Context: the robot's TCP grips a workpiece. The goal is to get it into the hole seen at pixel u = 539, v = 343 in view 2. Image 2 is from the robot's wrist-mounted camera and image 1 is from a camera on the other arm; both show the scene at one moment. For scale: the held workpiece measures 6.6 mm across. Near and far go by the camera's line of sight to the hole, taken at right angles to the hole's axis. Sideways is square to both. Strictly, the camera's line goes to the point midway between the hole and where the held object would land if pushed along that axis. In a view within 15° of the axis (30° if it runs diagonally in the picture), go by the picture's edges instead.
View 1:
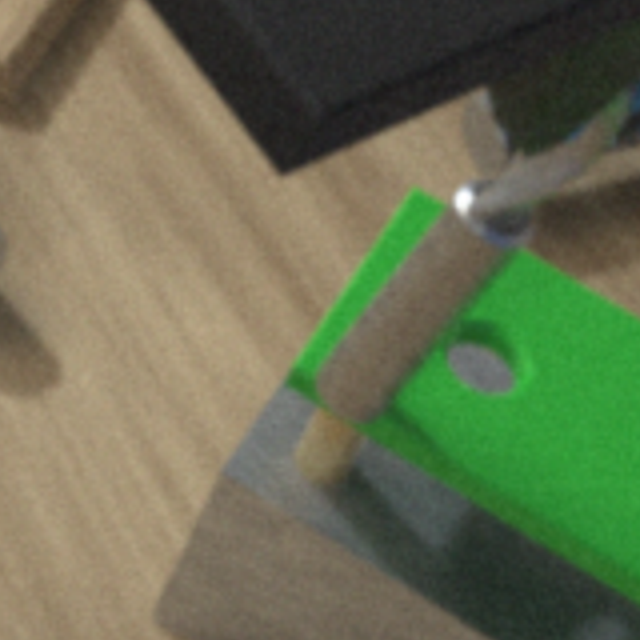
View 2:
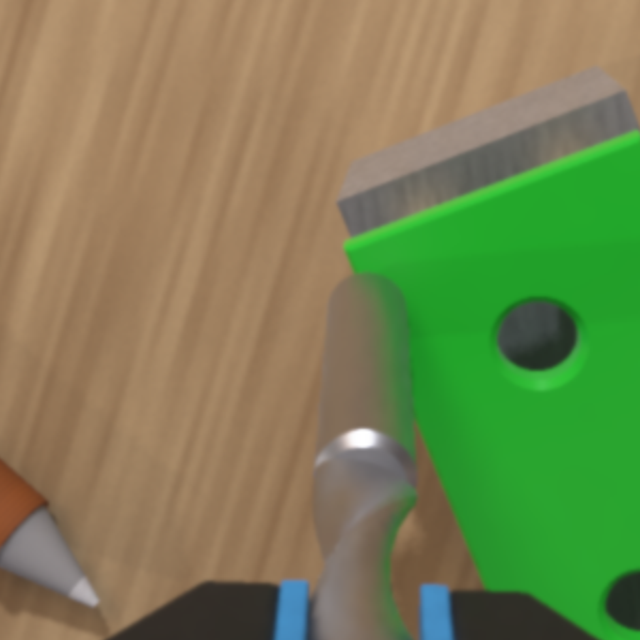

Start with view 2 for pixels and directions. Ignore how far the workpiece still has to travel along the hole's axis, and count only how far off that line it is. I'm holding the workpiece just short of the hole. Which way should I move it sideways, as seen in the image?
Right.
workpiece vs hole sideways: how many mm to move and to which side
14.2 mm, right
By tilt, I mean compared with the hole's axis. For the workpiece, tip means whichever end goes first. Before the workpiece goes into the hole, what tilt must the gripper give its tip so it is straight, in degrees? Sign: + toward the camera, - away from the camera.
-6.9°
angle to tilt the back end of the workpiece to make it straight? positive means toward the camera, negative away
+6.9°
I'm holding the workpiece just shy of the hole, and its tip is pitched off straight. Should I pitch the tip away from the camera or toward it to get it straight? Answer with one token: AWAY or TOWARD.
AWAY
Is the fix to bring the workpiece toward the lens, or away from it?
Away from the lens, 3.6 mm.
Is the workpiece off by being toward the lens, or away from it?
Toward the lens, 3.6 mm.
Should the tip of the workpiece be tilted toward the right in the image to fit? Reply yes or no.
yes
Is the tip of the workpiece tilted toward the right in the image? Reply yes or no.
no
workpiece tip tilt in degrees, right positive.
-2.6
